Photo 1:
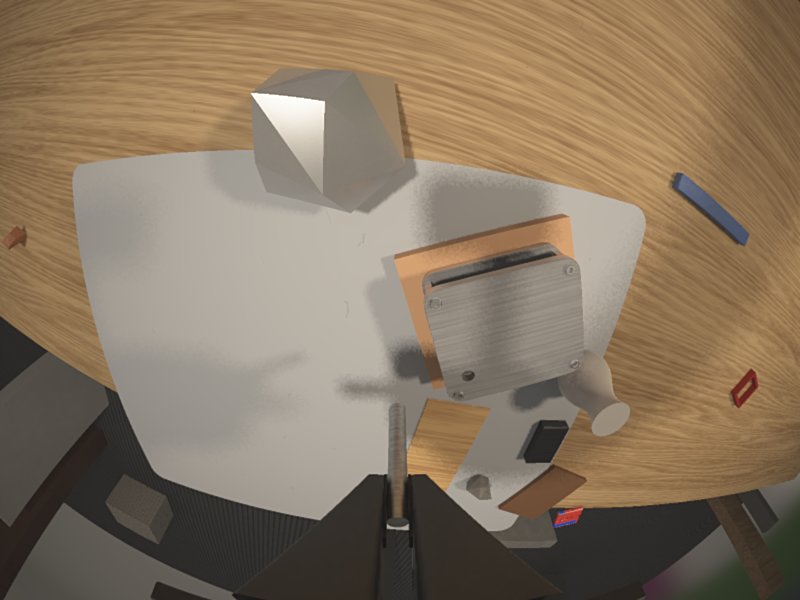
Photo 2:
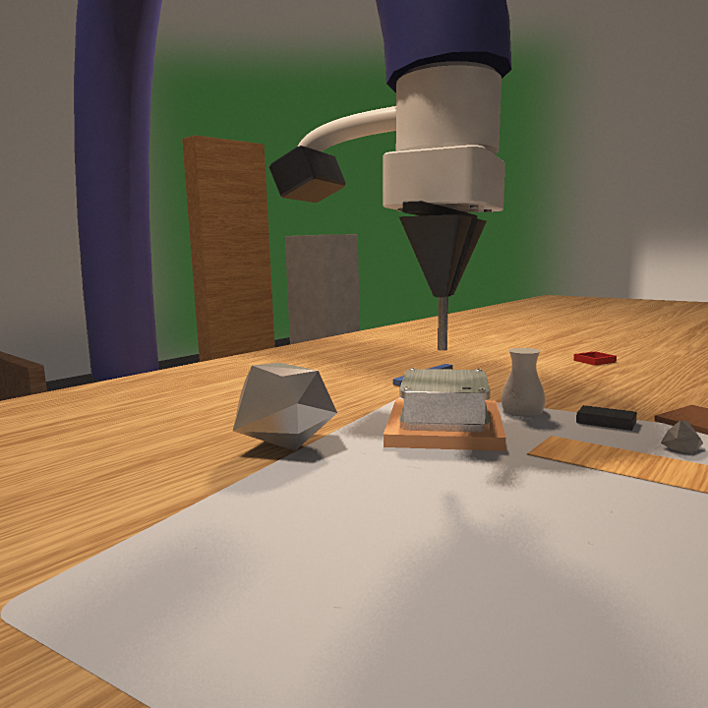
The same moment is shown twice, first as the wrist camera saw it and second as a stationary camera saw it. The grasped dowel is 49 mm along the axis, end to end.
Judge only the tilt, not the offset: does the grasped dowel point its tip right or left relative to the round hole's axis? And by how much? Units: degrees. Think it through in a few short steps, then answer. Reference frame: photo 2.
Tip at (442, 349)
30 mm back along its center line: (443, 302)
If it were straight, that would be at (442, 302)
The difference has a component of 0.8 px right
At about 1.61 px/mm, that's 0.8 / 1.61 = 0.5 mm
Its back end leans asin(0.5 / 30) = 1° that way, so its tip points left
So: left, 1 degree
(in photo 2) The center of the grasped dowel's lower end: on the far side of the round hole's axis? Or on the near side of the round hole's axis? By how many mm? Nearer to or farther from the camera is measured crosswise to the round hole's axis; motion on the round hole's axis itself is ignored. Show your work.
Photo 2: tip at (442, 349), round hole at (466, 388)
Photo 1: tip at (397, 408), round hole at (468, 375)
Let g be the gap along the axis, d the offset away from photo 2's camera, and s the offset to the right in photo 2
s ≈ -16.3 mm
In photo 2 it looks 24.1 mm out along the axis: 0.97 g + 0.25 d + 0.01 s = 24.1
In photo 1 it looks -28.9 mm across the axis (right is positive): 1.0 d - 0.02 s = -28.9
Solving: g = 32.5 mm, d = -29.2 mm
So: near side, 29.2 mm
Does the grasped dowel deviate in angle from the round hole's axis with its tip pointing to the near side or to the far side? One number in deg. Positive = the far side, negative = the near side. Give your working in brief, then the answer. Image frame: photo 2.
If it were straight, the grasped dowel would be seen about 79° from end-on
It's seen about 81° from end-on
Its back end leans 81 - 79 = 2° to the far side, so its tip points to the near side
So: -2
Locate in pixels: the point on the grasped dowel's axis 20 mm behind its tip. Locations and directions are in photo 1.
(397, 447)
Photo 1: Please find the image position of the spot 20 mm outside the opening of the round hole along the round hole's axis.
(474, 403)
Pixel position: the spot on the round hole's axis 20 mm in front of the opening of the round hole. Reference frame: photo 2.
(467, 360)
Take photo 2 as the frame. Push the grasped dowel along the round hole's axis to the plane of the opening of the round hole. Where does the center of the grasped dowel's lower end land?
(442, 399)
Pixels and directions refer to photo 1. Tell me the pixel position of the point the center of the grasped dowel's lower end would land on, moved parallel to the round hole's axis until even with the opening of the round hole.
(399, 362)
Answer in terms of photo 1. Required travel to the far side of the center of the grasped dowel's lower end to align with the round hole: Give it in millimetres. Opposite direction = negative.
12.1
